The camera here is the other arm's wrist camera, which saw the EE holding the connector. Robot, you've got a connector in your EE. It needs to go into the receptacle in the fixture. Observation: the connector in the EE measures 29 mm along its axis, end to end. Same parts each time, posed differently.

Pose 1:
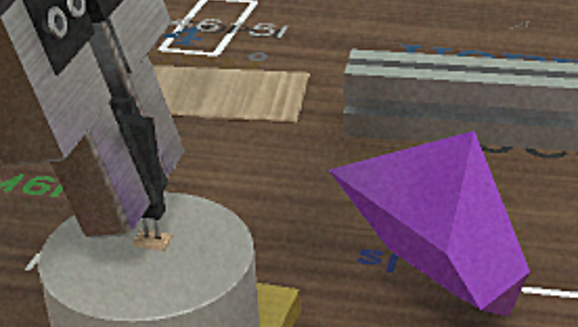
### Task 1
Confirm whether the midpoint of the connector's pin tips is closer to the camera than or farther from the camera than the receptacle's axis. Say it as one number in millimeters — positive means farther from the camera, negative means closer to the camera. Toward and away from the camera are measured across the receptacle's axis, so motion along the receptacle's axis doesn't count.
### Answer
0
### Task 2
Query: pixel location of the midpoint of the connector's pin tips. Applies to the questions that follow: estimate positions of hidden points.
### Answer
[152, 235]
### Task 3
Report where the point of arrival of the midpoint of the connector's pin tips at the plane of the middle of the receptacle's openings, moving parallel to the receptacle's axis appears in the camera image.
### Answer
[152, 236]
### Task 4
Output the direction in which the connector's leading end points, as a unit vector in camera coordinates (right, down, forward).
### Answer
[0.01, 0.75, 0.66]

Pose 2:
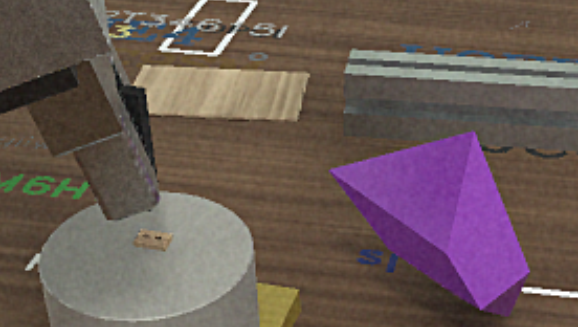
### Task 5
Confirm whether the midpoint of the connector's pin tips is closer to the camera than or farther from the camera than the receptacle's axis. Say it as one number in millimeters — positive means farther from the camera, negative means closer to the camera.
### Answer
1
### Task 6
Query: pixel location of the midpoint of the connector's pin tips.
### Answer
[144, 209]
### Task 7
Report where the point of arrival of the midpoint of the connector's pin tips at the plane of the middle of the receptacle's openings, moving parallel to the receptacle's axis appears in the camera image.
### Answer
[148, 235]
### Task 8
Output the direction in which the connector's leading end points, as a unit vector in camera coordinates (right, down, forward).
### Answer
[0.01, 0.75, 0.66]

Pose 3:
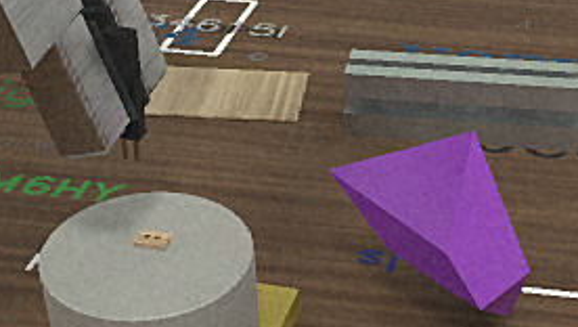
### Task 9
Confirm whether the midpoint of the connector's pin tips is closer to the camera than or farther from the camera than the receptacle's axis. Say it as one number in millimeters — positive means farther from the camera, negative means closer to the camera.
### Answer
0
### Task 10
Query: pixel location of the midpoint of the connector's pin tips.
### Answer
[131, 159]
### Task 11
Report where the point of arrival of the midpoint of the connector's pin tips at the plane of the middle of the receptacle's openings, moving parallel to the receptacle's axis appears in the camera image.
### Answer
[143, 238]
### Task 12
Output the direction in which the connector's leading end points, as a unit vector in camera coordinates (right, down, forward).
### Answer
[-0.03, 0.76, 0.65]
